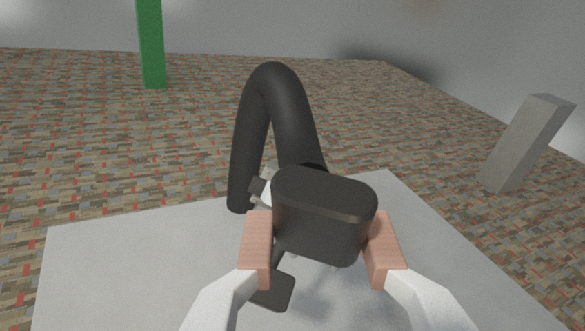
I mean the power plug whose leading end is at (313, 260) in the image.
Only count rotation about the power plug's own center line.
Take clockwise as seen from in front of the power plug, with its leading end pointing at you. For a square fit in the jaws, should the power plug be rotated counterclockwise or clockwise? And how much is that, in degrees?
clockwise, 18°
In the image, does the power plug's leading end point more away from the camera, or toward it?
away
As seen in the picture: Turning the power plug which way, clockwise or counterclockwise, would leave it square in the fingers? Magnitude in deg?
counterclockwise, 18°
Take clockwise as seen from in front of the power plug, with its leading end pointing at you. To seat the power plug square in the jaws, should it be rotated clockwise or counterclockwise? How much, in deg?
clockwise, 18°
